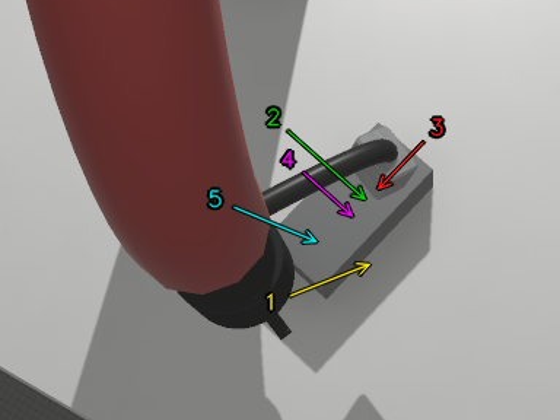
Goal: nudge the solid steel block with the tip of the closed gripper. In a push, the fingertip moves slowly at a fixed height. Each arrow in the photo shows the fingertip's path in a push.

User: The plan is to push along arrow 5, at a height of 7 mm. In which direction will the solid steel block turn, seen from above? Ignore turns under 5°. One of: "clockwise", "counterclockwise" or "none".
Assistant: counterclockwise
